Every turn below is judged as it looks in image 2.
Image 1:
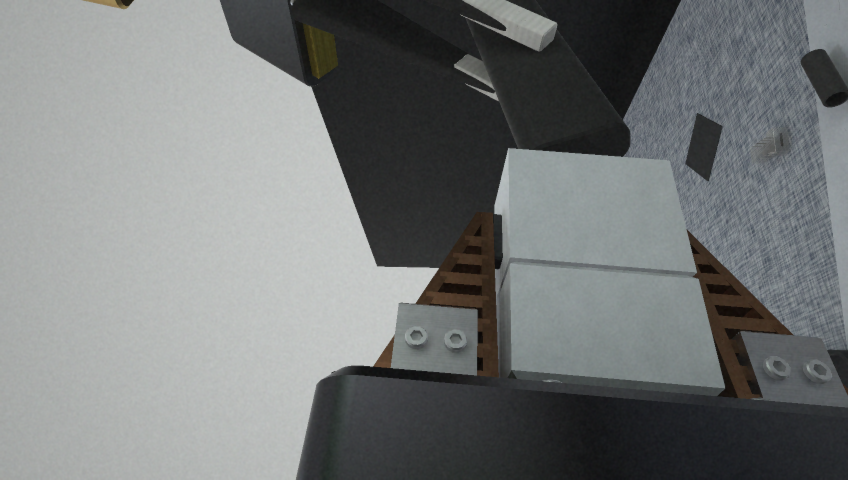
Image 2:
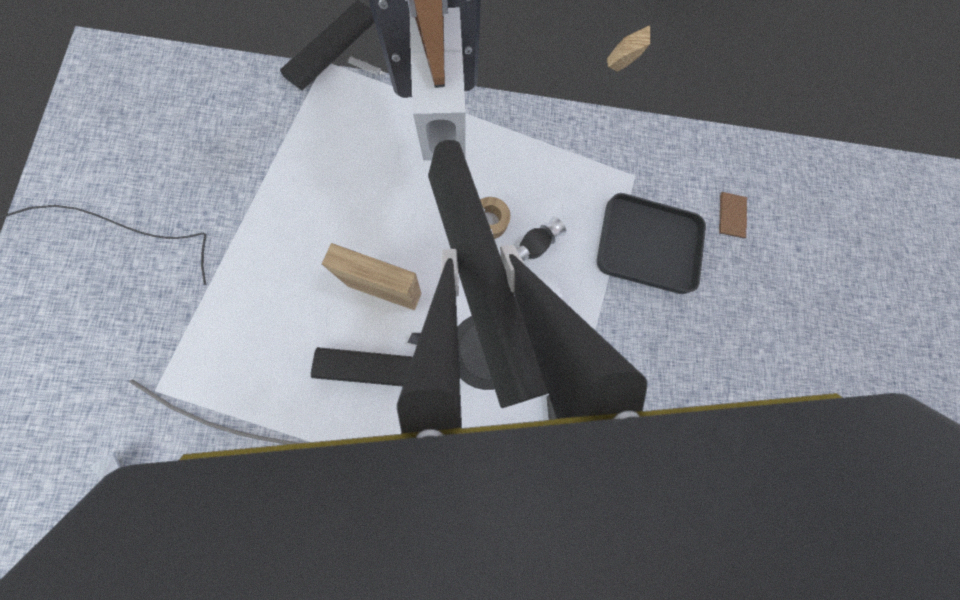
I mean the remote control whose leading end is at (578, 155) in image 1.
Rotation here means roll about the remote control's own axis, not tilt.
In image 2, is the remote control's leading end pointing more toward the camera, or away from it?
away
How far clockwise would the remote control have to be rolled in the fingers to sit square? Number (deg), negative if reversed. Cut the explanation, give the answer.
-17
